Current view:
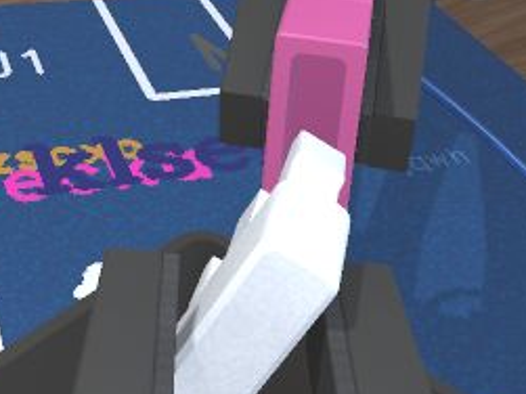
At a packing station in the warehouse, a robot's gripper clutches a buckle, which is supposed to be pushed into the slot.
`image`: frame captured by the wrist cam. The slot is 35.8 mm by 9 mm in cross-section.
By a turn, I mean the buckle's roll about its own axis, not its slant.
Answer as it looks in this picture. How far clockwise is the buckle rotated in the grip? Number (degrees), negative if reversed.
+25
